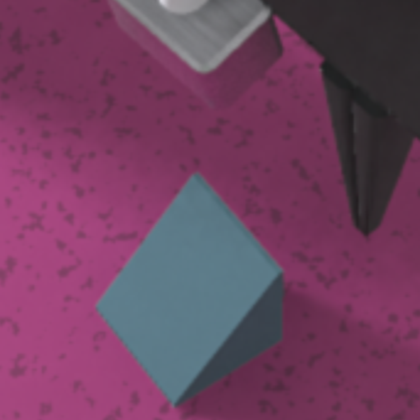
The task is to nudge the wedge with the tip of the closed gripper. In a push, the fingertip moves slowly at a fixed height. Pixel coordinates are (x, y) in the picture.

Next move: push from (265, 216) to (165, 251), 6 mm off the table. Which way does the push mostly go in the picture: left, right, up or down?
left

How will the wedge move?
It slides, and turns counterclockwise by about 35° (seen from above).
